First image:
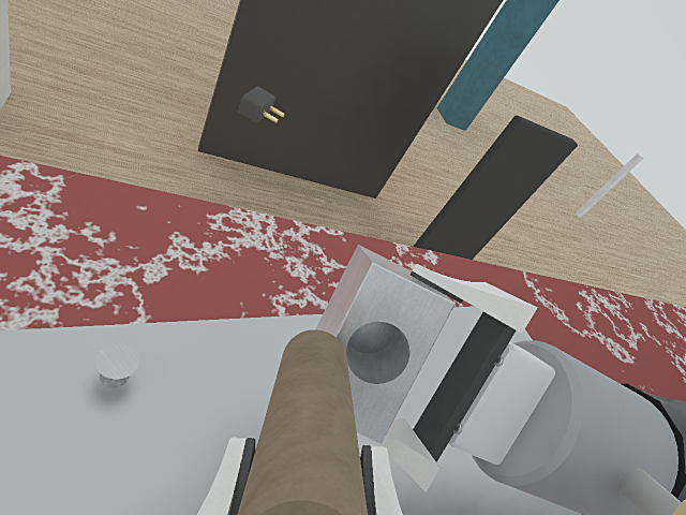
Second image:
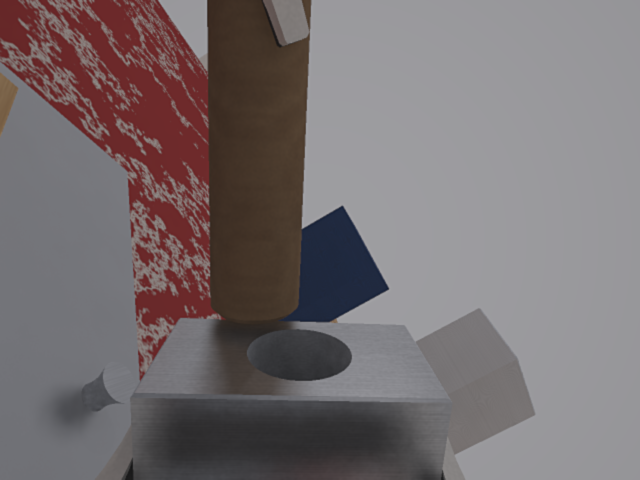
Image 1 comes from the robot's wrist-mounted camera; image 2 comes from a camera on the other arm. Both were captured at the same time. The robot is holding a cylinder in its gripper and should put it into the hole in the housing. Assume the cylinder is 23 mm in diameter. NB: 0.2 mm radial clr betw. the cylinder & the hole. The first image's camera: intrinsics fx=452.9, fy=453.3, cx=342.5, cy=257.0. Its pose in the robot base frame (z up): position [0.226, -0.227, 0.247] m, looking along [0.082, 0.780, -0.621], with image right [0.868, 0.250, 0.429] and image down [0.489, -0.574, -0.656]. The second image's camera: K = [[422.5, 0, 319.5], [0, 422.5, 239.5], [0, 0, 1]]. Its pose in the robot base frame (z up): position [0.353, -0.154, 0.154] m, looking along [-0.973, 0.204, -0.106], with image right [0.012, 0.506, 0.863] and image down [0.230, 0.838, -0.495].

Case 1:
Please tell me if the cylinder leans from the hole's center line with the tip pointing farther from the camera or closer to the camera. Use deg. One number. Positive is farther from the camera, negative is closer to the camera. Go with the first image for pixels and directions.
-0.9

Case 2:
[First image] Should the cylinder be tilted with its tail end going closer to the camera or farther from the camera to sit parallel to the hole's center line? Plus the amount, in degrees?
Closer, 0.9 degrees

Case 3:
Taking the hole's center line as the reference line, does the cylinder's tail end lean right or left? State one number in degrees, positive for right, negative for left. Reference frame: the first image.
0.1

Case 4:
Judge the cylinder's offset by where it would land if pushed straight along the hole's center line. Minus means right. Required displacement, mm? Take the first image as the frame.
-23 mm

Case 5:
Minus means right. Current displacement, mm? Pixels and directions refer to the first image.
23 mm

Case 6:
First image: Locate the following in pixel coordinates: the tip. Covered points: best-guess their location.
(314, 359)

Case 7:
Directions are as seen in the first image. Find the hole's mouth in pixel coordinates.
(377, 352)

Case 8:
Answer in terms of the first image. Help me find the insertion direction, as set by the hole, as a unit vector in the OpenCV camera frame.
[-0.03, -0.11, 0.99]

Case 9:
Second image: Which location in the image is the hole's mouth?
(299, 352)

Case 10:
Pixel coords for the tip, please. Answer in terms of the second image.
(255, 308)

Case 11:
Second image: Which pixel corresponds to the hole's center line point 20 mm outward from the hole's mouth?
(304, 266)

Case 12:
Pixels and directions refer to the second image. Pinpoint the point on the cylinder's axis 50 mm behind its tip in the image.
(258, 112)

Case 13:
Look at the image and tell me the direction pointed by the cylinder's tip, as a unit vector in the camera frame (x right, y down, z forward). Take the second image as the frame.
[-0.05, 0.97, 0.24]

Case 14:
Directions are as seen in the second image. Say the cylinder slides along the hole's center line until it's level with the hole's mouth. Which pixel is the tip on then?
(254, 314)

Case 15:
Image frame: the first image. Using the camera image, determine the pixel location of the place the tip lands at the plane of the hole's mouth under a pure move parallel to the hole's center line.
(314, 357)
